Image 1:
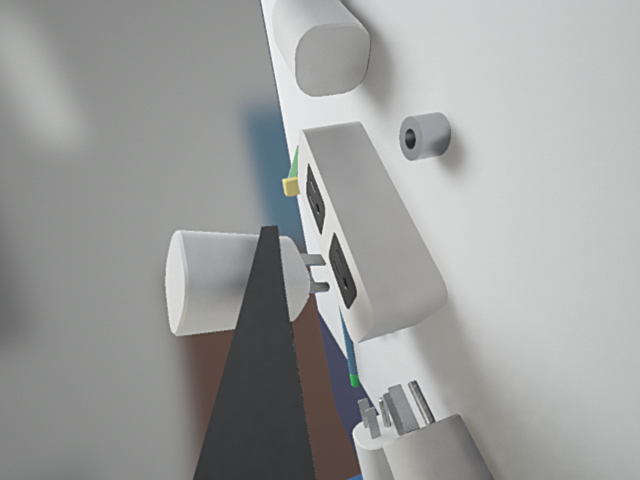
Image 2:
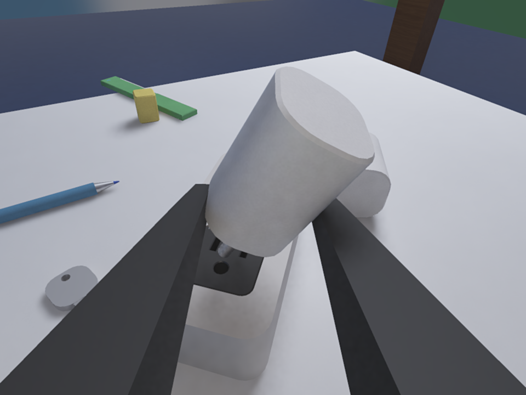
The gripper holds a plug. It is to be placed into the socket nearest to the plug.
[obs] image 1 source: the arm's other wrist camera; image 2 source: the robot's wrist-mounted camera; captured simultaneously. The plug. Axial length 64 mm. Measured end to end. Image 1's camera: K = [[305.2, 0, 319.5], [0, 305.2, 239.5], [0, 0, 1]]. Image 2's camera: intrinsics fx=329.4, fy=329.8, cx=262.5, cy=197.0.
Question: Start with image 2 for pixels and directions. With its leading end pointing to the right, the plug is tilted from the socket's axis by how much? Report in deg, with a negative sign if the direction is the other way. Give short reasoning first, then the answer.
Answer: Leading end at (224, 240)
50 mm back along its center line: (296, 147)
If it were straight, that would be at (218, 119)
The difference has a component of 76.0 px to the right
At about 3.48 px/mm, that's 76.0 / 3.48 = 21.8 mm
Its tail end leans asin(21.8 / 50) = 26° that way, so its leading end points to the left
=> -26
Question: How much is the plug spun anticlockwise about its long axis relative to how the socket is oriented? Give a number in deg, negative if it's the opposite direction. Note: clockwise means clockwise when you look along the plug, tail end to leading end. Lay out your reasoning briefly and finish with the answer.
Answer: Across its leading end, its midline runs from (207, 234) to (241, 245)
Matched to the socket, that would run from (208, 230) to (240, 249)
So it's rolled about 15° anticlockwise
=> 15
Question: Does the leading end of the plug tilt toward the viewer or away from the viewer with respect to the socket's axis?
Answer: away
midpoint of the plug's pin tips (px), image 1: (322, 277)
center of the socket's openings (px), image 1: (341, 272)
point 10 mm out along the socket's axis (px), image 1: (321, 277)
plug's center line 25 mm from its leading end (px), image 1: (274, 278)
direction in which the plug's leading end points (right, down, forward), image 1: [0.81, 0.05, 0.58]
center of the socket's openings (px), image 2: (226, 256)
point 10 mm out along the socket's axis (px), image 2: (225, 238)
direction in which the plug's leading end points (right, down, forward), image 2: [-0.49, 0.61, 0.63]
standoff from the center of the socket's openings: 9.4 mm
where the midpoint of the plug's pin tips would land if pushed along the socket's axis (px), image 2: (225, 256)
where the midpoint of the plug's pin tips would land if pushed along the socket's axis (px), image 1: (340, 272)
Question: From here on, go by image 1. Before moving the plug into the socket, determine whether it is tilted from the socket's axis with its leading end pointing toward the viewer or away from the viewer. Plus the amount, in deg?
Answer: away, 26°
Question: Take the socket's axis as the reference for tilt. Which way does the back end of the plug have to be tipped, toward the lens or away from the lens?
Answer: Away from the lens
